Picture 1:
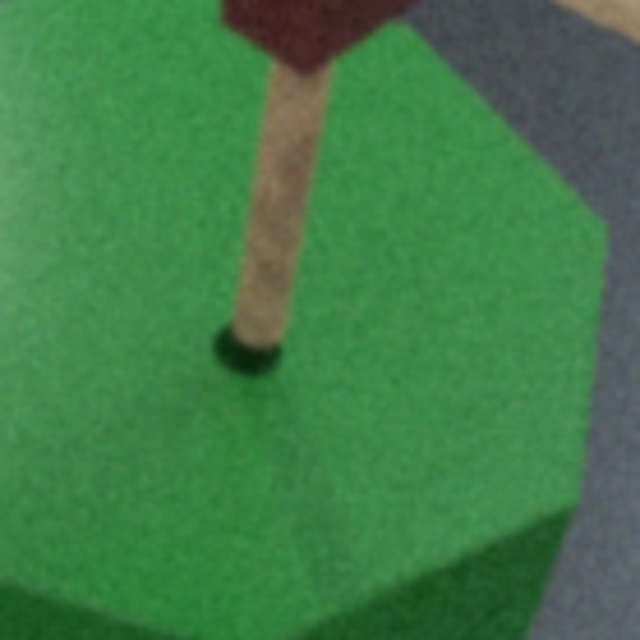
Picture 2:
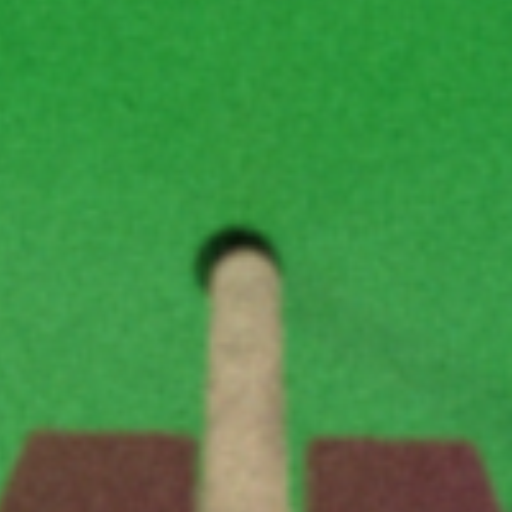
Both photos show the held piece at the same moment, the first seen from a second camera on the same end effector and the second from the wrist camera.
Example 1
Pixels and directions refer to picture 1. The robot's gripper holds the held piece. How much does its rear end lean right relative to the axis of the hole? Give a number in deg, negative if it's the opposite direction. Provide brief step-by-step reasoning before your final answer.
Tip at (258, 327)
20 mm back along its center line: (288, 149)
If it were straight, that would be at (286, 148)
The difference has a component of 2.1 px right
At about 14.33 px/mm, that's 2.1 / 14.33 = 0.1 mm
Its rear end leans asin(0.1 / 20) = 0° that way
=> 0
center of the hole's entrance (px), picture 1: (247, 348)
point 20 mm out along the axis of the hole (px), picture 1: (273, 174)
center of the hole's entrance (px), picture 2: (237, 268)
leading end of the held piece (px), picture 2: (245, 282)
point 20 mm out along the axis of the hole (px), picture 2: (232, 406)
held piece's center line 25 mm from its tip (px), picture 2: (245, 472)
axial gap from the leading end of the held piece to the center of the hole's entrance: 3.0 mm
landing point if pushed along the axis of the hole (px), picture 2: (246, 265)
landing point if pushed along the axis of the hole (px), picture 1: (254, 351)
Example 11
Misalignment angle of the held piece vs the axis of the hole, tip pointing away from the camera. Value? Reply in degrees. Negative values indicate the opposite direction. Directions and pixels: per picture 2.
0
